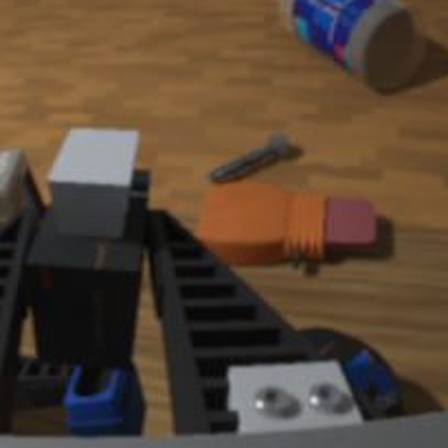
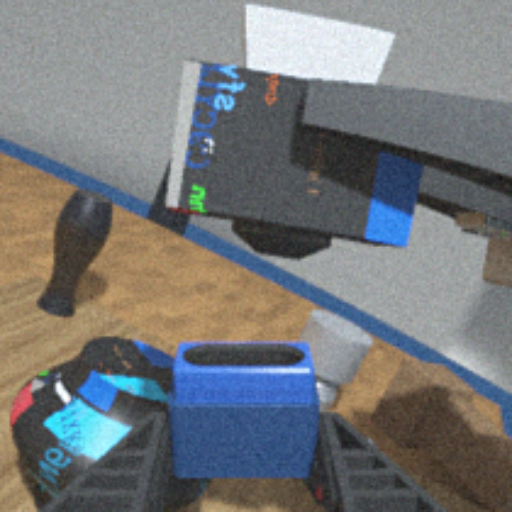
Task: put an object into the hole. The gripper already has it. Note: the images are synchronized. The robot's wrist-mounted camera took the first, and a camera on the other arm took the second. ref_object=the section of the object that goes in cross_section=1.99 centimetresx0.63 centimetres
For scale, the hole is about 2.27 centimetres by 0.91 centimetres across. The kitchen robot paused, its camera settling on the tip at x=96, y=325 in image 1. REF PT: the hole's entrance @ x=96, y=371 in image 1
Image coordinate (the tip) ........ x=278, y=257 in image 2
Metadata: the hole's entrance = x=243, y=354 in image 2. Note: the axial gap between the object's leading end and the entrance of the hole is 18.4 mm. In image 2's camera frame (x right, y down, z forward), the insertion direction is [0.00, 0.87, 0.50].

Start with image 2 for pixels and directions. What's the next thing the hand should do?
Tilt the object's tail end 9° left and 17° towards the camera, pivoting on its tip. Shift the object 6.6 mm left and 6.3 mm towards the camera. Then slide it straight in.

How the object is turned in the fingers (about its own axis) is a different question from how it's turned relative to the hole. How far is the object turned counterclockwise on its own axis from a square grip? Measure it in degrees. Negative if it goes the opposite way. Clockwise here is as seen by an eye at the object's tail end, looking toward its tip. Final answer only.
-8

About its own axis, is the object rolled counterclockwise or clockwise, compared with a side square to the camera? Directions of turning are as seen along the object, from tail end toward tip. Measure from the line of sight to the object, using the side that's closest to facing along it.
Counterclockwise
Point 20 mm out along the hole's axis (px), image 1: x=77, y=310
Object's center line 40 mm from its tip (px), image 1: x=97, y=184
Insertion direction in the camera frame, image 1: [0.25, 0.92, 0.29]
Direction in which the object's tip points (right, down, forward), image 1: [0.01, 0.87, 0.49]
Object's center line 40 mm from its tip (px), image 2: x=309, y=63
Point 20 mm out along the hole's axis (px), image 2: x=243, y=258
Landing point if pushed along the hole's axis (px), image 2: x=276, y=342
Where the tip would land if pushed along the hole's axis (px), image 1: x=113, y=383
